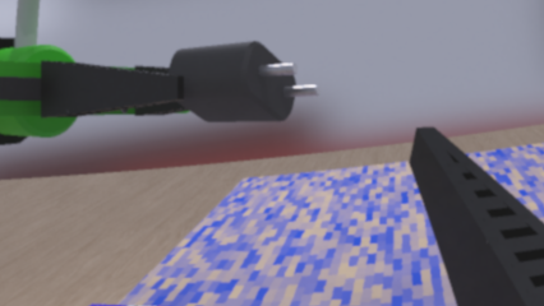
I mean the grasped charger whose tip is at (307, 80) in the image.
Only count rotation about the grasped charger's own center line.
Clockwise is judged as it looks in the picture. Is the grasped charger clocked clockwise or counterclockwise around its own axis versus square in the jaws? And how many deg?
25.0 deg clockwise
